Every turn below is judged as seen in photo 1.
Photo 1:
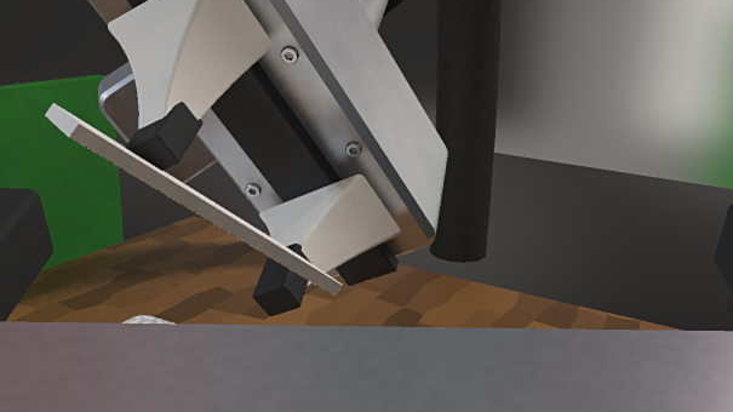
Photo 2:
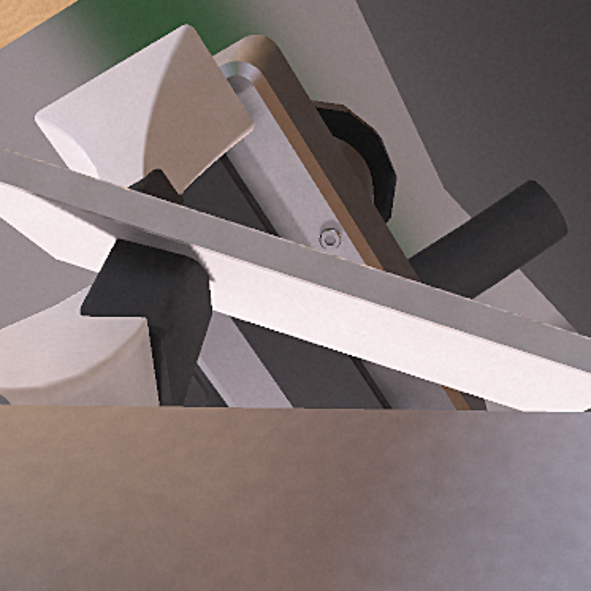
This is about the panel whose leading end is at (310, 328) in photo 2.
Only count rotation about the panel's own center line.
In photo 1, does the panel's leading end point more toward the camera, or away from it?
toward
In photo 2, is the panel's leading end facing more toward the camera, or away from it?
away
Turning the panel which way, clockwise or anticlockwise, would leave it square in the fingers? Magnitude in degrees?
clockwise, 17°
